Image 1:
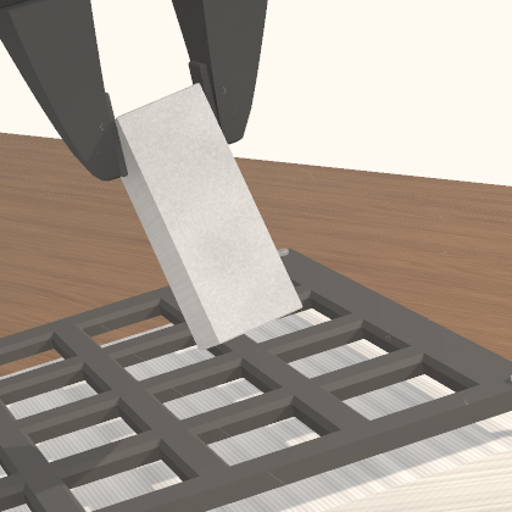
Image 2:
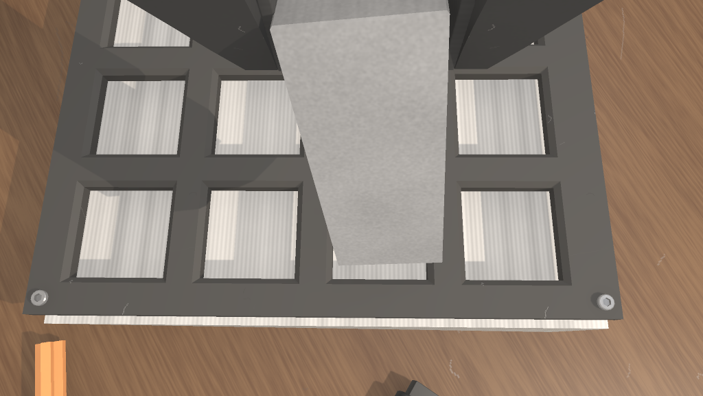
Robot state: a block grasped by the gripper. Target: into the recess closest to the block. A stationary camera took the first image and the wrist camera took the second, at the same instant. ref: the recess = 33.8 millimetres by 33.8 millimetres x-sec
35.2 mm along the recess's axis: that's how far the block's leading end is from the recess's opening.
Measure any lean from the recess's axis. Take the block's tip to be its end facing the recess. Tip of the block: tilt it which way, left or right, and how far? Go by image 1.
12° to the left

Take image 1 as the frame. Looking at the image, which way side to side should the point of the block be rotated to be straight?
Left

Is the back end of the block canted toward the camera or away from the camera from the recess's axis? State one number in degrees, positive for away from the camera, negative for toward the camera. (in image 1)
18

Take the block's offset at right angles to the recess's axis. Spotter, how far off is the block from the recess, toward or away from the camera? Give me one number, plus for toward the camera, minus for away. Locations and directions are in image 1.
+4.5 mm

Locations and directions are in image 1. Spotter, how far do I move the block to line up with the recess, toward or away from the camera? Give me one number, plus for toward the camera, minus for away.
-4.5 mm
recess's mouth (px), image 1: [261, 429]
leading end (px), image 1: [250, 330]
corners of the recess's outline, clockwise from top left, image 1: [194, 429], [290, 398], [332, 429], [231, 462]
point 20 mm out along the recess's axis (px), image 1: [248, 372]
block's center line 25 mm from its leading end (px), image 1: [216, 256]
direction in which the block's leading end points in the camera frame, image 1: [0.40, 0.91, -0.10]
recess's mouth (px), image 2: [379, 231]
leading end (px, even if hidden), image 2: [389, 222]
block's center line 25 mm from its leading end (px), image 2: [382, 165]
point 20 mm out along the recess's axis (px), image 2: [381, 217]
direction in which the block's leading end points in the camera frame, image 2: [0.12, 0.60, 0.79]
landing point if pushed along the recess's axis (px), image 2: [384, 245]
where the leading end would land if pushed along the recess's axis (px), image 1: [273, 432]

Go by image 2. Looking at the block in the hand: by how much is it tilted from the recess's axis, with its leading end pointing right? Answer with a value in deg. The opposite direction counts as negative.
6
